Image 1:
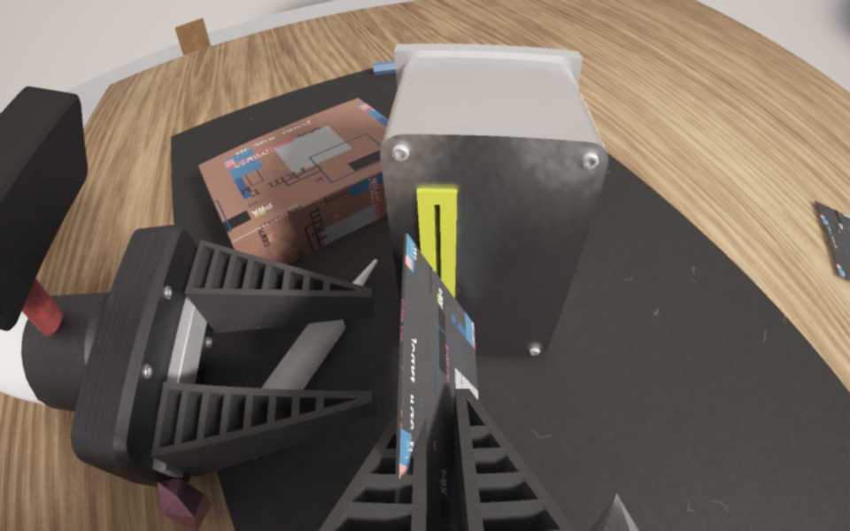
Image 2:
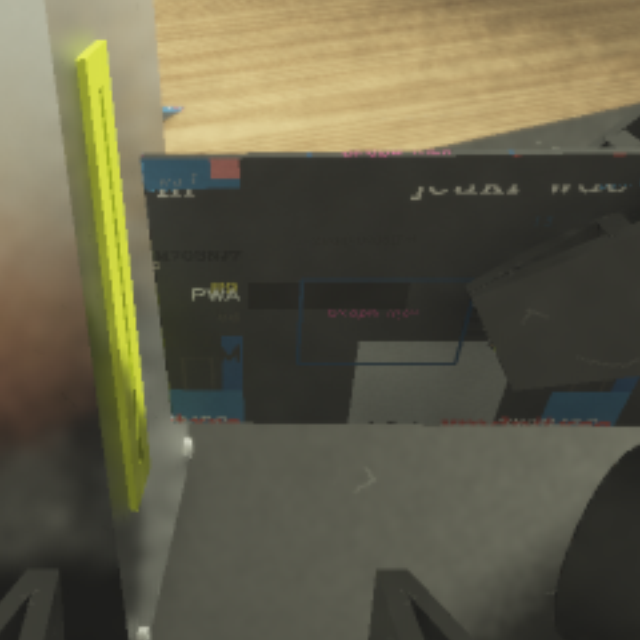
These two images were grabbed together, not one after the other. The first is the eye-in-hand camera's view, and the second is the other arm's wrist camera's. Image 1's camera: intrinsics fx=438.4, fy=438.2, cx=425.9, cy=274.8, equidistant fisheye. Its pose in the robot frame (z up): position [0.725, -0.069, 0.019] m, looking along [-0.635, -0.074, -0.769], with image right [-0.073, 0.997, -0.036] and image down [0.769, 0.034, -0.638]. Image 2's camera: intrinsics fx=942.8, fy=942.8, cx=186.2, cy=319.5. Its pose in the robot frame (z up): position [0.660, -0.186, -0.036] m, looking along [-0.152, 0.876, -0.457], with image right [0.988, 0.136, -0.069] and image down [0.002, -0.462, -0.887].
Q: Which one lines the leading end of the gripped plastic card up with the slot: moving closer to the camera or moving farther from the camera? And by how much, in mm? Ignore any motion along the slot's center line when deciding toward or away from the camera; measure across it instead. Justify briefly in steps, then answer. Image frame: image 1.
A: Image 1: tip at [443, 284], slot at [438, 267]
Image 2: tip at [158, 309], slot at [123, 294]
Let g be the gap along the axis, d the offset away from image 1's camera, and s the offset to the right in image 1
s ≈ 2.0 mm
In image 1 it looks 5.3 mm out along the axis: 0.76 g + 0.65 d - 0.01 s = 5.3
In image 2 it looks 2.2 mm across the axis (down is positive): 0.92 d - 0.39 s = 2.2
Solving: g = 4.2 mm, d = 3.2 mm
Answer: closer, 3.2 mm
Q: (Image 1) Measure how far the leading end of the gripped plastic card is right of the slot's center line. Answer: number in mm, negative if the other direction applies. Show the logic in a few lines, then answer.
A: Tip at [443, 284], slot at [438, 267]
Gap along the axis ≈ 4.2 mm
Pushed straight in, it lands at [444, 274]
Its miss has a component of 6.1 px right
Scale that way ≈ 3.04 px/mm
Offset = 6.1 / 3.04 = 2.0 mm
Answer: 2.0
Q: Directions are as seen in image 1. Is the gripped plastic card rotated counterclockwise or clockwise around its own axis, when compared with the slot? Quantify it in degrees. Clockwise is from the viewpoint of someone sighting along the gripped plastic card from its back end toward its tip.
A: counterclockwise, 23°
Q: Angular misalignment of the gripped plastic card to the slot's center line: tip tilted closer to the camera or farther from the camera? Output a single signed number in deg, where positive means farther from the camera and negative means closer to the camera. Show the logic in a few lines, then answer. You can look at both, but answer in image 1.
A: If it were straight, the gripped plastic card would be seen about 52° from end-on
It's seen about 54° from end-on
Its back end leans 54 - 52 = 2° farther from the camera, so its tip points closer to the camera
Answer: -2
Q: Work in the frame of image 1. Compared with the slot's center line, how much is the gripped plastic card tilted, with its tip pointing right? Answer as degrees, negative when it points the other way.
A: -4
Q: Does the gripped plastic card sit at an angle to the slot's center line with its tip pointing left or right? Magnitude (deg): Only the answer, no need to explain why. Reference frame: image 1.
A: left, 4°
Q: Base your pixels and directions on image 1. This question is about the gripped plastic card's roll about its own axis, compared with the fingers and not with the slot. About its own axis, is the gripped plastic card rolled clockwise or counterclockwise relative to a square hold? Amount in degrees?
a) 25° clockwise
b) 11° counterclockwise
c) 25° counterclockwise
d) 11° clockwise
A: c
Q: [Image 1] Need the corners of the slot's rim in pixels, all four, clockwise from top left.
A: [434, 205], [440, 206], [441, 314], [437, 314]
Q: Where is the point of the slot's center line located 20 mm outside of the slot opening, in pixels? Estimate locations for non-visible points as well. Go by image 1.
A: [434, 318]
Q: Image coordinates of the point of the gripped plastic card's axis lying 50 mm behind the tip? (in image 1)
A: [447, 434]
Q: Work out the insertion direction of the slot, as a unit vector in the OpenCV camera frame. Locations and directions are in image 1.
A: [0.07, -0.77, 0.63]
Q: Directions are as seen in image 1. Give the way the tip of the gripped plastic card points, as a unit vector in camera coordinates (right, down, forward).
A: [0.00, -0.79, 0.61]
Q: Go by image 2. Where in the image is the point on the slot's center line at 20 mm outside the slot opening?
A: [274, 293]
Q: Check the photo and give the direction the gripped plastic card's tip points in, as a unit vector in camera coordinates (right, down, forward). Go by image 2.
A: [-1.00, 0.00, 0.07]
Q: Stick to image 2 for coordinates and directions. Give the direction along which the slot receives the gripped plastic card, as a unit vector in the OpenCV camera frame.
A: [-0.99, 0.00, 0.15]
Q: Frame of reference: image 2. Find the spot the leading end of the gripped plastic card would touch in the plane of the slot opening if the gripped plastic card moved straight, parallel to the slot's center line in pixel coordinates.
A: [128, 309]
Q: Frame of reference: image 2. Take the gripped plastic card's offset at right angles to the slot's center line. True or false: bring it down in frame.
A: False
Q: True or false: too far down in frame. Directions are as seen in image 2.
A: True
